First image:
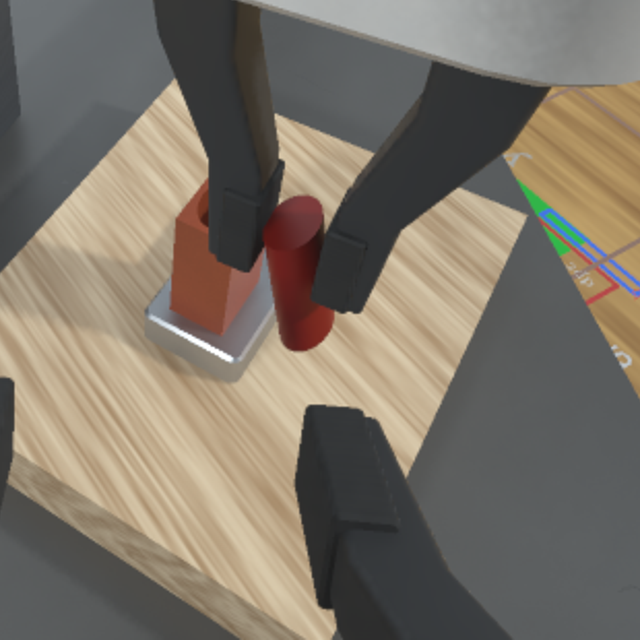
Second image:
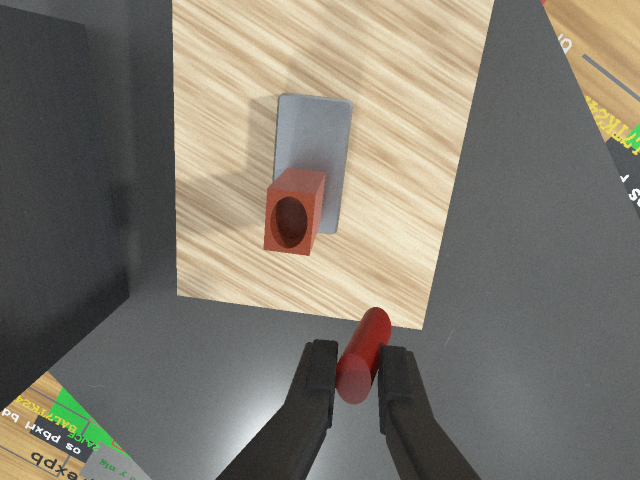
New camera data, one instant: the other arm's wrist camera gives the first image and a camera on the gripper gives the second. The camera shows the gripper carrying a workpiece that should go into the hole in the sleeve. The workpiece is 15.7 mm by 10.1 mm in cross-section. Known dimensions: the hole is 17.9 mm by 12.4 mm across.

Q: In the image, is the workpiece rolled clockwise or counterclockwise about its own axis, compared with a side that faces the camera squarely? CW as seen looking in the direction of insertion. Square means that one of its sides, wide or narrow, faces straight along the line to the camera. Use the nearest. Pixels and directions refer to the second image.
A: Counterclockwise
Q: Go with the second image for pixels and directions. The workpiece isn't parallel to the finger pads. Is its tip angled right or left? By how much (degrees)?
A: 14° right
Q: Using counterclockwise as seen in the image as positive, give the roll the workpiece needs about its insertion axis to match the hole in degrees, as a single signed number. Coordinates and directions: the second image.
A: -4
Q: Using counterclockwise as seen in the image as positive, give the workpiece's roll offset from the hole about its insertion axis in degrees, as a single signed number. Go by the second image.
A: 4
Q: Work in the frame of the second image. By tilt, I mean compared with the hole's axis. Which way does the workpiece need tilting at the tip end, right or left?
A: Left
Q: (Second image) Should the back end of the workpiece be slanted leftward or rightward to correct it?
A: It should be slanted rightward.
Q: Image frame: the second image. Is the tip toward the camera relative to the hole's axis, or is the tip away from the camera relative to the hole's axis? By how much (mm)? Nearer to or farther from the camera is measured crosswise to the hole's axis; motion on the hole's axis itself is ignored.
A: 27 mm away
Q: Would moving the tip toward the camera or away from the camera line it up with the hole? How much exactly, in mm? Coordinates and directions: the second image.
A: 27 mm toward
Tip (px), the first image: [306, 322]
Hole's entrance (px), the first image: [226, 203]
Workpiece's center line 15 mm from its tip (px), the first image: [299, 271]
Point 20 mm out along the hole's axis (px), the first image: [233, 145]
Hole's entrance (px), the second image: [288, 223]
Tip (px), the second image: [375, 328]
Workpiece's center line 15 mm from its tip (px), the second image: [364, 353]
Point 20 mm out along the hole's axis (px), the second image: [277, 244]
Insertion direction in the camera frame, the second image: [0.10, -0.34, 0.94]
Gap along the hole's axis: 11 mm
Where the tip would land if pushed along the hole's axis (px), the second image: [374, 312]
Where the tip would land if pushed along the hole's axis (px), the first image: [299, 351]
